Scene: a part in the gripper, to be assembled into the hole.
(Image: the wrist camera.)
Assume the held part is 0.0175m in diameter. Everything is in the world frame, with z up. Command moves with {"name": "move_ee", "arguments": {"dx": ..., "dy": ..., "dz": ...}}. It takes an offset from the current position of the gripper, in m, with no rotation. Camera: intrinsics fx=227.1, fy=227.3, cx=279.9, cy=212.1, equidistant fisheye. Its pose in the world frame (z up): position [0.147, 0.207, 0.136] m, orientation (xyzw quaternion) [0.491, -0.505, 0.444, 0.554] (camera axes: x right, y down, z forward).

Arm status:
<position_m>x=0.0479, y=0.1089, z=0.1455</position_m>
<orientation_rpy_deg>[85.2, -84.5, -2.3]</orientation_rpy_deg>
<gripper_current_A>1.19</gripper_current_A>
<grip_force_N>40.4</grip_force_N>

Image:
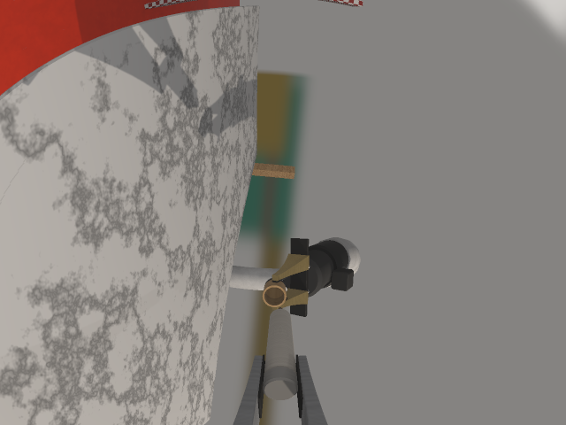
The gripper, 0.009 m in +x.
{"name": "move_ee", "arguments": {"dx": 0.0090, "dy": 0.0000, "dz": 0.0000}}
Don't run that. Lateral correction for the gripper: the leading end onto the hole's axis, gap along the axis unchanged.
{"name": "move_ee", "arguments": {"dx": 0.0002, "dy": -0.0001, "dz": -0.0062}}
